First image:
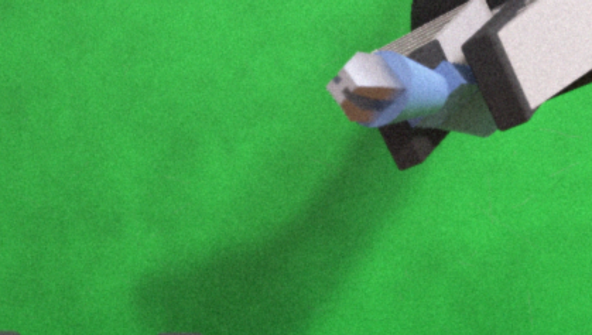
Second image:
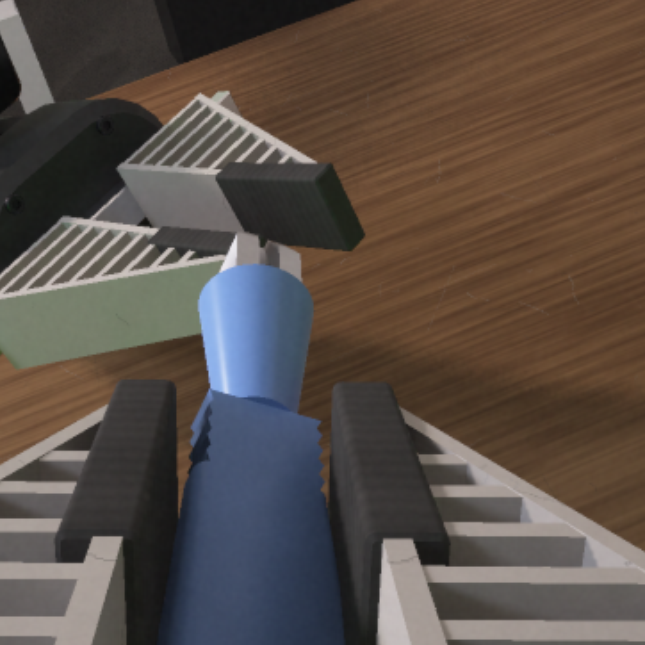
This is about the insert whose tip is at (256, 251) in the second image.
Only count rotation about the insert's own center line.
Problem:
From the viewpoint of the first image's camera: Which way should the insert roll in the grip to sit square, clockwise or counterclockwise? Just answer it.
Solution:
clockwise
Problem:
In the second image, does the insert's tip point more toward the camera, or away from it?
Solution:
away
